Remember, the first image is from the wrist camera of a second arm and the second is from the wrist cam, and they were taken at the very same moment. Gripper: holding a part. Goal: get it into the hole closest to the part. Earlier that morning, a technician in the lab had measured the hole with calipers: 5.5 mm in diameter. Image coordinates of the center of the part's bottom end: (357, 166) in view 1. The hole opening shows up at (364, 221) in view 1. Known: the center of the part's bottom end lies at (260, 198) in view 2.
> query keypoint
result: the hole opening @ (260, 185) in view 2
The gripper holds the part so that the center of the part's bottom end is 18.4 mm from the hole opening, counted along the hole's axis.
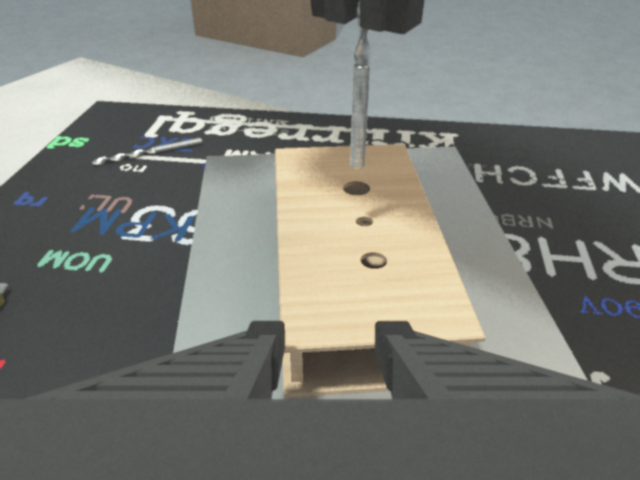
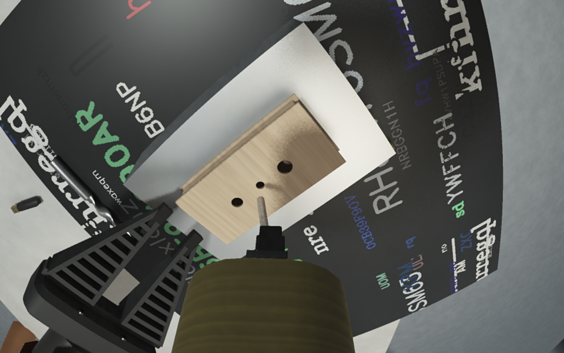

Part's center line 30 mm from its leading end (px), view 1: (362, 62)
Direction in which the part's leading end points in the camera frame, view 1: [-0.01, 0.83, 0.55]
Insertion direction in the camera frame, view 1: [0.00, 0.80, 0.60]
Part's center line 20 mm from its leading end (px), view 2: (263, 221)
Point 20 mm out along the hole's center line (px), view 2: (261, 205)
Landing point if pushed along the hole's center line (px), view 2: (259, 181)
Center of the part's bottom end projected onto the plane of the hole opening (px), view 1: (355, 218)
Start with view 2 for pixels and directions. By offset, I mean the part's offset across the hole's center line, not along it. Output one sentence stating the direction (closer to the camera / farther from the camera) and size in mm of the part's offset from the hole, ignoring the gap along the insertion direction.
The part is 3.1 mm closer to the camera.
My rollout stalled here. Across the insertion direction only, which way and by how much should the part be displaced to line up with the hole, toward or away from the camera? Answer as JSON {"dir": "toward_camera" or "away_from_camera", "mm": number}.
{"dir": "away_from_camera", "mm": 3.1}
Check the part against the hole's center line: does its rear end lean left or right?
Right
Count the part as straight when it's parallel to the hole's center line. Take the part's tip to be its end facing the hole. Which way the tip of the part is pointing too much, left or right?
It points too much to the left.
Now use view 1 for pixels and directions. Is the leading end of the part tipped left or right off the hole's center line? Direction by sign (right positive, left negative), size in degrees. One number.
-0.2
